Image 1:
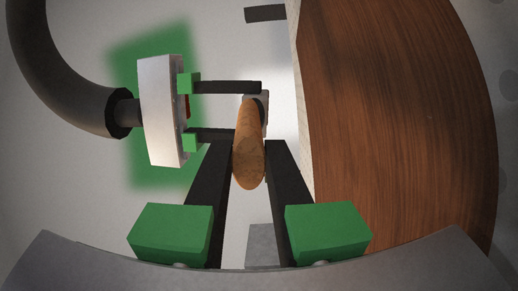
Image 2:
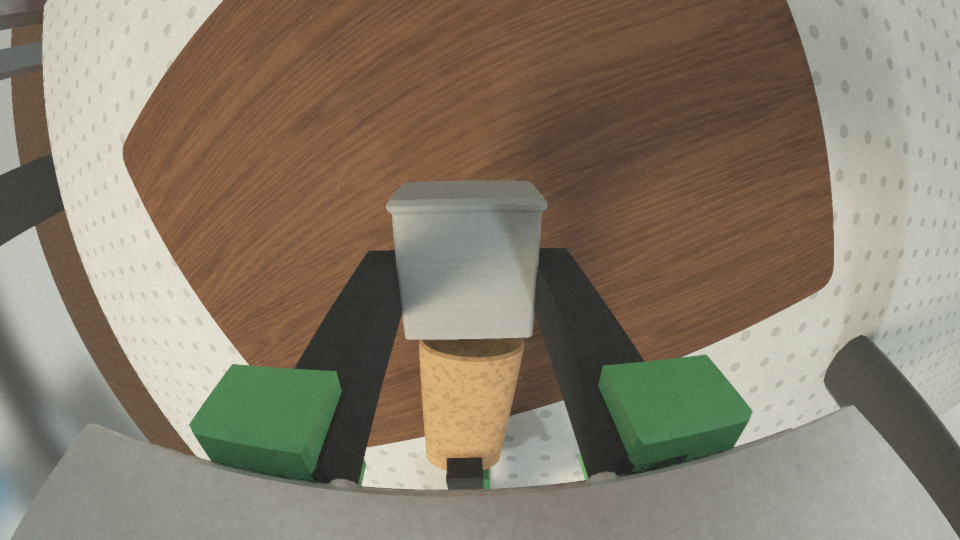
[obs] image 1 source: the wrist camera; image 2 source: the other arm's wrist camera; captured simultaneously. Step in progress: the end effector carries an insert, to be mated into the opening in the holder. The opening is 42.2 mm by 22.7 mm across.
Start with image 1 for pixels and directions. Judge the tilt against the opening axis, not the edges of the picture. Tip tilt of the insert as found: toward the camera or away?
As found, the tip is tilted 2° toward the camera.

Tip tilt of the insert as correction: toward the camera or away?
As correction, the tip should be tilted 2° away from the camera.

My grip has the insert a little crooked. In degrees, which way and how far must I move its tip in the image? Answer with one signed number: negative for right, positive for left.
-7°

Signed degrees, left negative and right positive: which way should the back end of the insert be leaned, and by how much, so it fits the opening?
-7°

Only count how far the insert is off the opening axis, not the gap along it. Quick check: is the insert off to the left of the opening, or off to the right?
It's off to the left.

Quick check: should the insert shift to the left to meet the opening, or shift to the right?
It should shift to the right.
